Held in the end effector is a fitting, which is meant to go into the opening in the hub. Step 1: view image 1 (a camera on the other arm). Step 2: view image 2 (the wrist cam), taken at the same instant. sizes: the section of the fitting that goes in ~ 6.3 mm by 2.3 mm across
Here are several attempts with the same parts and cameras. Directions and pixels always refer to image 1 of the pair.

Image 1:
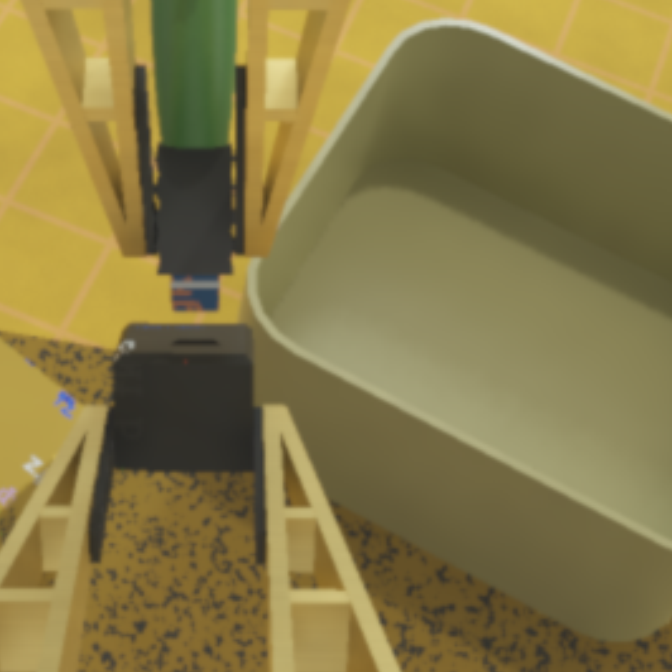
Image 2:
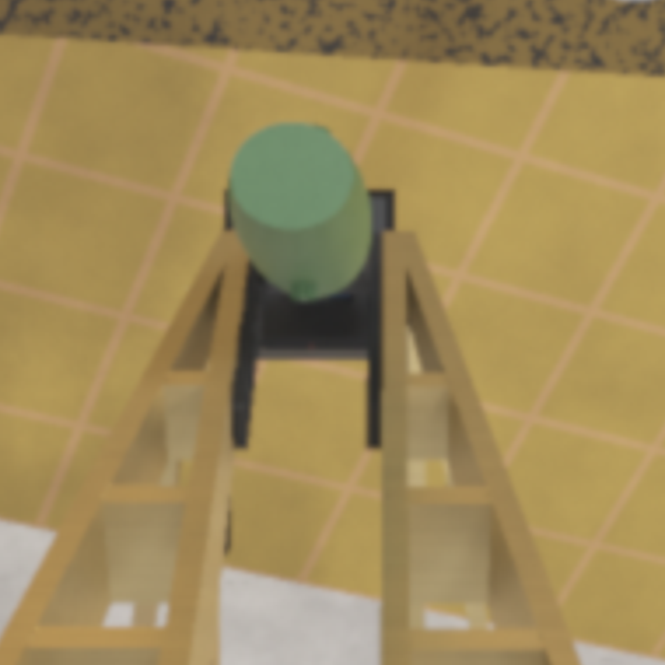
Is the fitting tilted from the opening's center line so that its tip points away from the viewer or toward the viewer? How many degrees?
0.0 degrees
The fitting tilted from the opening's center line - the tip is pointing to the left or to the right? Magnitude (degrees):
0.0 degrees
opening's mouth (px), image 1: [195, 342]
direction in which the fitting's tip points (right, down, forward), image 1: [0.00, 0.95, 0.32]

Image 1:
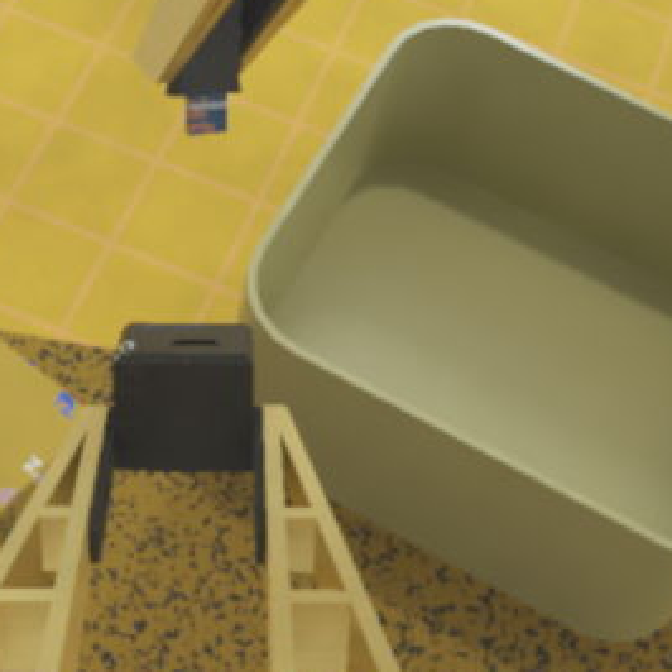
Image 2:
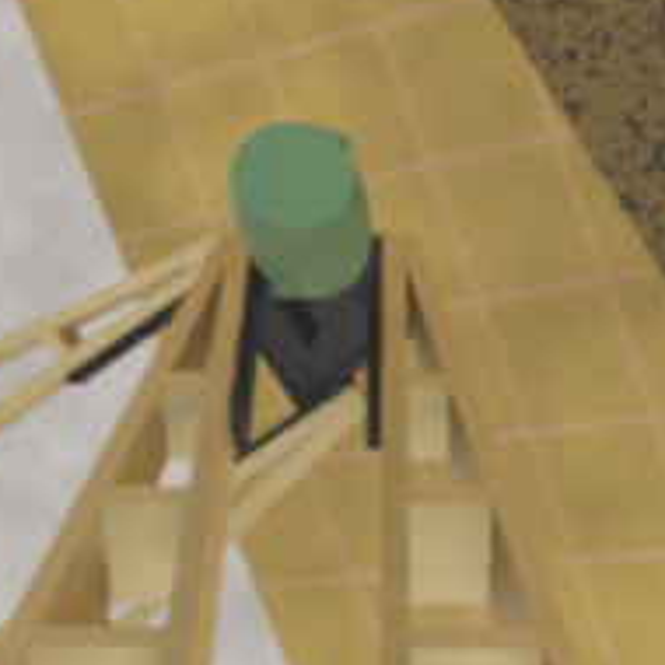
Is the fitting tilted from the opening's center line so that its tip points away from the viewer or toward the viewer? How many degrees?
0.0 degrees
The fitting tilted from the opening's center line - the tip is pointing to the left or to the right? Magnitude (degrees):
0.0 degrees
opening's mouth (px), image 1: [195, 342]
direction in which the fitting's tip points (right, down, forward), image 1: [0.00, 0.95, 0.32]

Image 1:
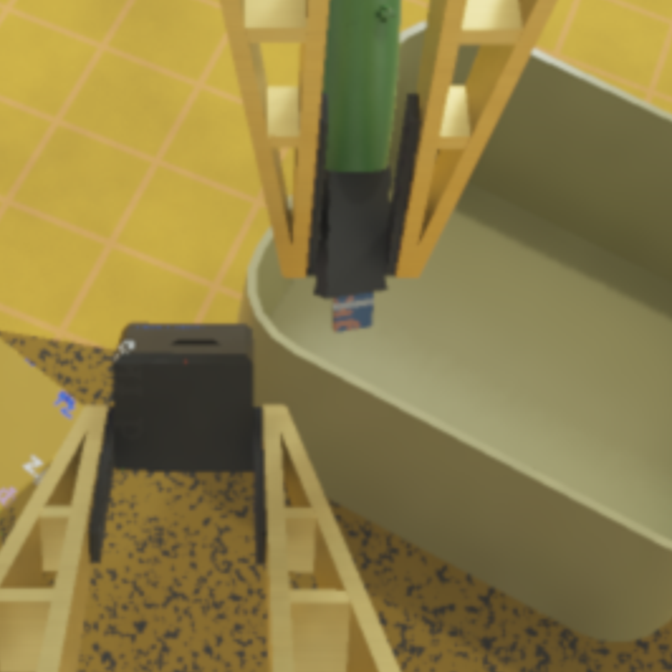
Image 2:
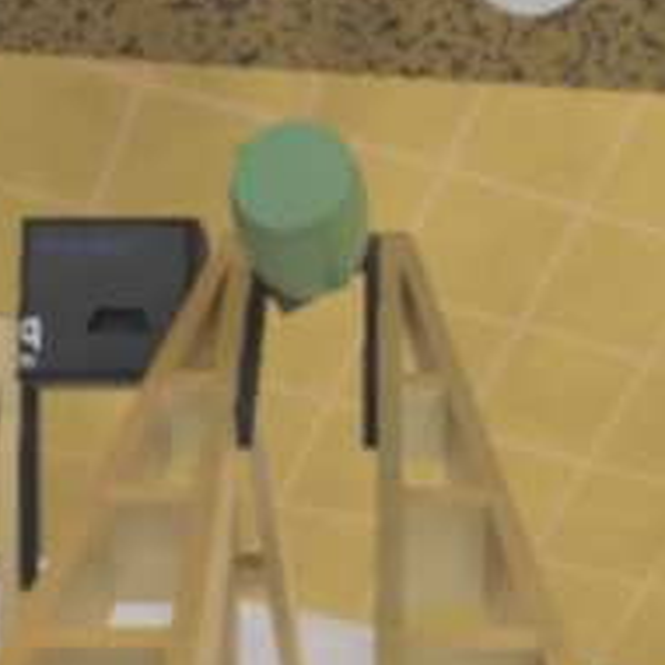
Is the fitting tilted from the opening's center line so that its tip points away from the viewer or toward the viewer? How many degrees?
0.0 degrees
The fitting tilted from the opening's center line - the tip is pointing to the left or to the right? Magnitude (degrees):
0.0 degrees
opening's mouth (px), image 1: [195, 342]
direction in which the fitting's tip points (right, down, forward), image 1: [0.00, 0.95, 0.32]

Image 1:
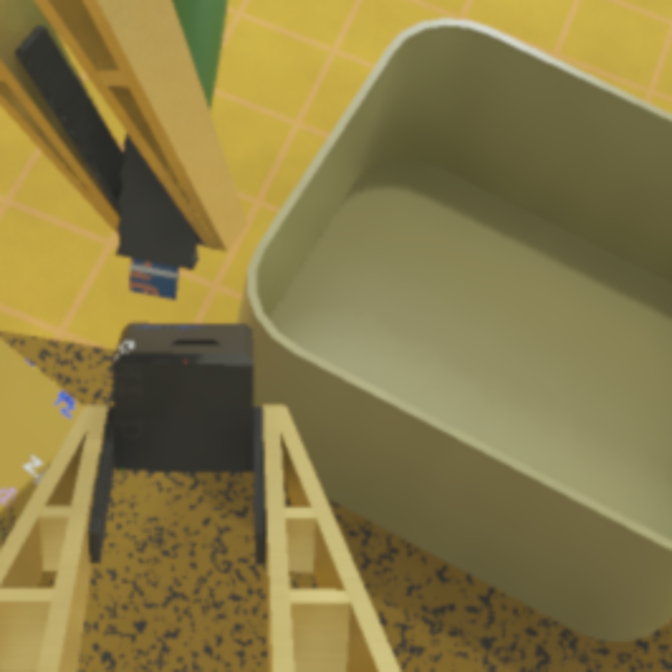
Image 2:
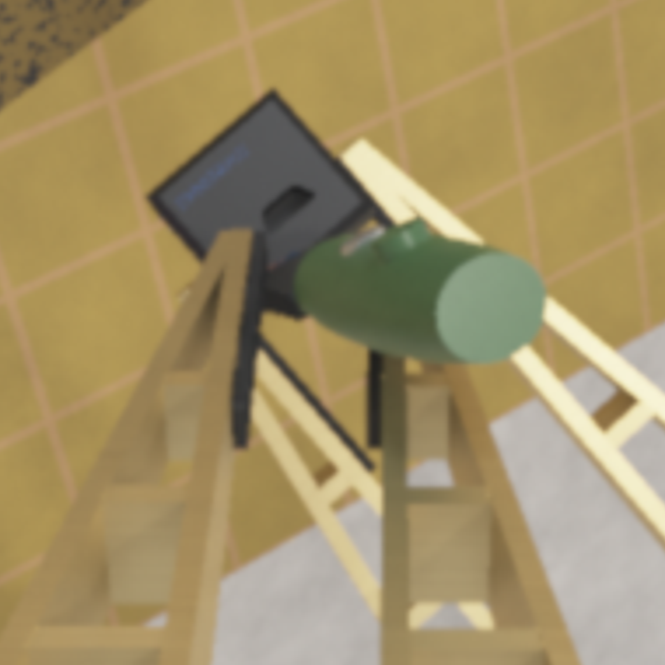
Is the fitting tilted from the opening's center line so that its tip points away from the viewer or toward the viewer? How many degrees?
15.5 degrees away
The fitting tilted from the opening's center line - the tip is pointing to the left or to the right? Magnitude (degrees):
5.4 degrees left
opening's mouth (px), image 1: [195, 342]
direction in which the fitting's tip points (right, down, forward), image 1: [-0.11, 0.82, 0.56]

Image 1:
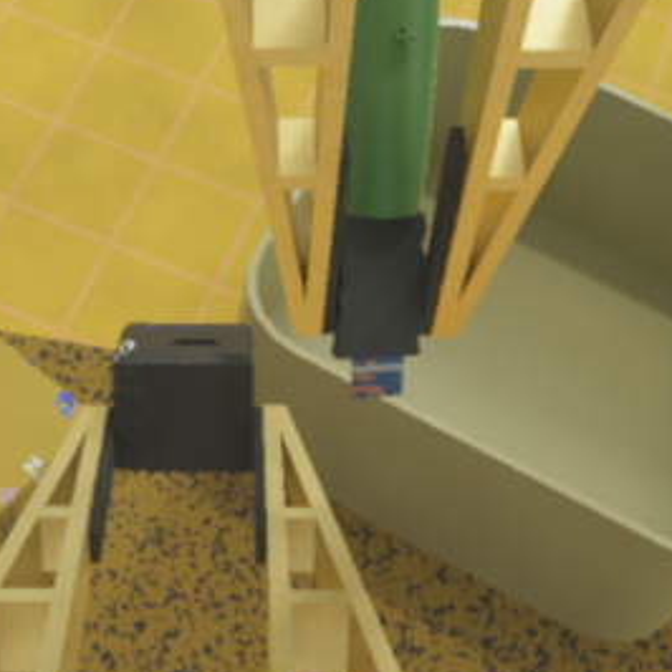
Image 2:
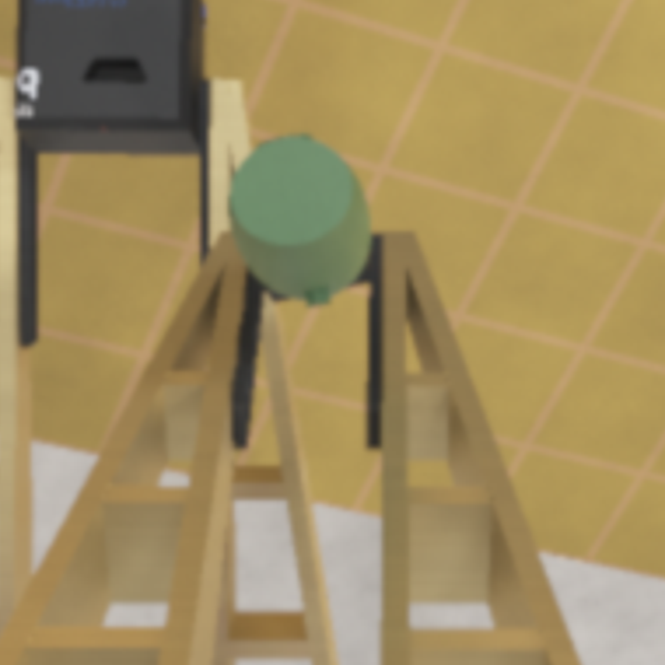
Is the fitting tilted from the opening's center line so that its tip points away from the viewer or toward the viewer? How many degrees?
0.0 degrees
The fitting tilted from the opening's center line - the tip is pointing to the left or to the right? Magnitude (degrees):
0.0 degrees
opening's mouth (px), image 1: [195, 342]
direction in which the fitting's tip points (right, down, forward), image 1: [0.00, 0.95, 0.32]

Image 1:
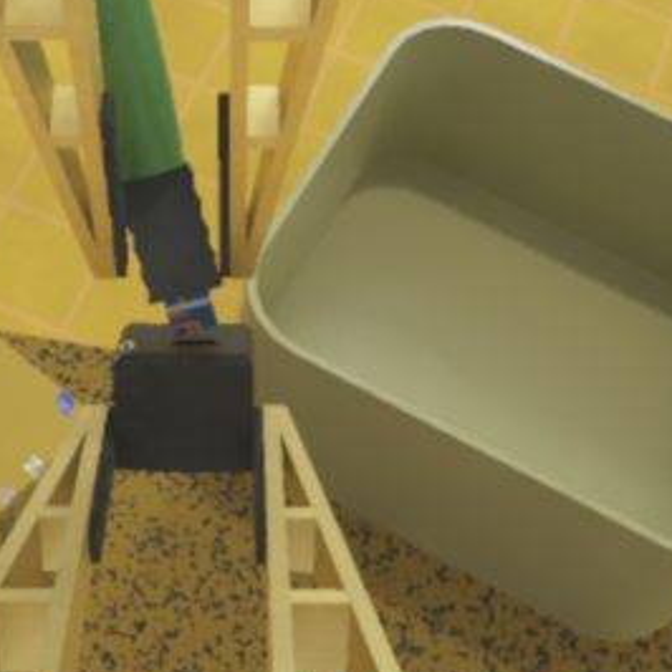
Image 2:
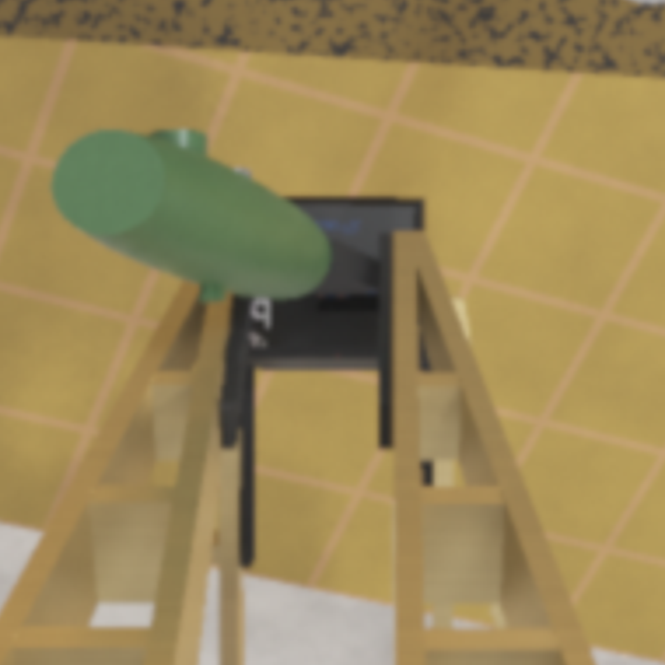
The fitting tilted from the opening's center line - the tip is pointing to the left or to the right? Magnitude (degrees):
14.7 degrees right
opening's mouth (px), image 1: [195, 342]
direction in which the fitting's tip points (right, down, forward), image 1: [0.25, 0.92, 0.32]
